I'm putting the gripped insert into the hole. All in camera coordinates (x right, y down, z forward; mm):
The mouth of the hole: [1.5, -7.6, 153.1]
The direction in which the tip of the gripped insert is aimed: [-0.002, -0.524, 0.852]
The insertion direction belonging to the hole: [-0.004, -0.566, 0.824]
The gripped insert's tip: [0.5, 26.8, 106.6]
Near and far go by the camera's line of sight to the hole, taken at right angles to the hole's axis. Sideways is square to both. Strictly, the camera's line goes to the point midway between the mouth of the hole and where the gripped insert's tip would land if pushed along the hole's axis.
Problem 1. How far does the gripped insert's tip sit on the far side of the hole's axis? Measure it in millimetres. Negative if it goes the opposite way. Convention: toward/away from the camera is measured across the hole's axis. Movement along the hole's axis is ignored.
2.0
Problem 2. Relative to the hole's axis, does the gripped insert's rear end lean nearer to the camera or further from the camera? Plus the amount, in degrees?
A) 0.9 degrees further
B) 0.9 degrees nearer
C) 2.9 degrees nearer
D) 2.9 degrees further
C
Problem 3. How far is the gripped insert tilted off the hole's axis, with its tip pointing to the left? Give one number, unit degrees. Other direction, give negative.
-0.1
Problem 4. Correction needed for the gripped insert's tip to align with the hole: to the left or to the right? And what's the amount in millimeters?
Right, 1.3 mm
